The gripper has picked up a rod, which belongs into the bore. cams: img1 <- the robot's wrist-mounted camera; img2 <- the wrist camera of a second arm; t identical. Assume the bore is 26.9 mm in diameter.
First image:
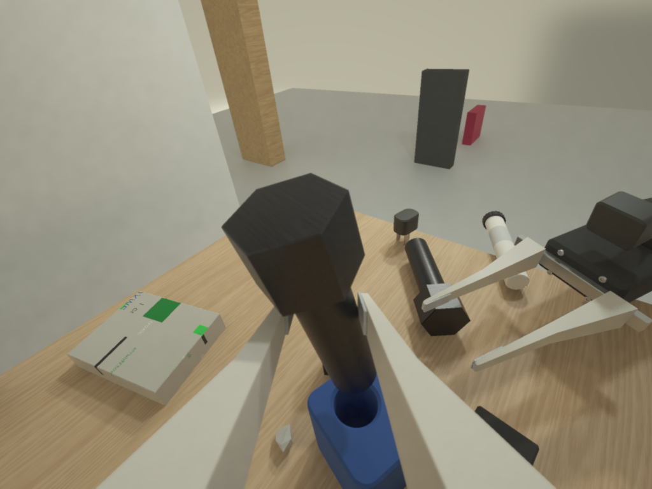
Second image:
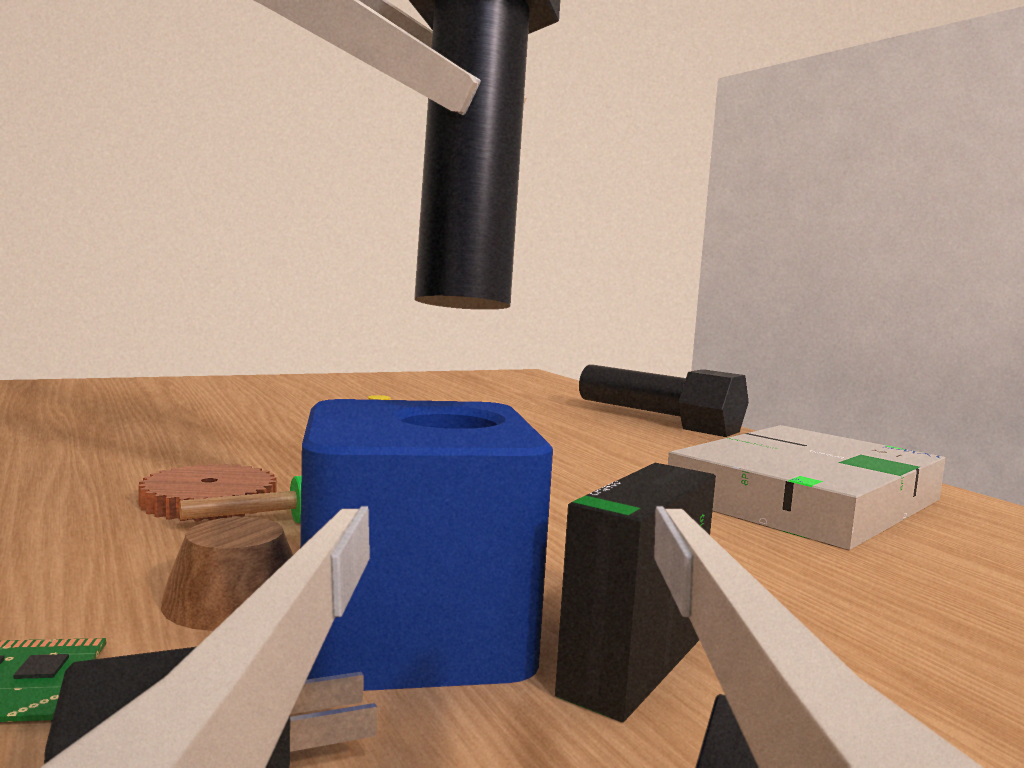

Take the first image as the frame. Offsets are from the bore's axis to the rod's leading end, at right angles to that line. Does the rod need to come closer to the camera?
Yes.
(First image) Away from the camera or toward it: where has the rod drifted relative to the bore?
Away from it
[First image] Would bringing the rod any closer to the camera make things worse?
No
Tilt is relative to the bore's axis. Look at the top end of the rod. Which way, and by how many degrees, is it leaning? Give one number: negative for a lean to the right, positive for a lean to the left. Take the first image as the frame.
+10°
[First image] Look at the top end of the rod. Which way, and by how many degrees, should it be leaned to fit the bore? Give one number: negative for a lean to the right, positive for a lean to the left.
-10°
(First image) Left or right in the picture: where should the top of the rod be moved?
Right
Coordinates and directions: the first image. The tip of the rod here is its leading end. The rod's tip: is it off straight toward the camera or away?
Away, by 4°.
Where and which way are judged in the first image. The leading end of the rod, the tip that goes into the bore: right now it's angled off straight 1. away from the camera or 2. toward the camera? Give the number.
1
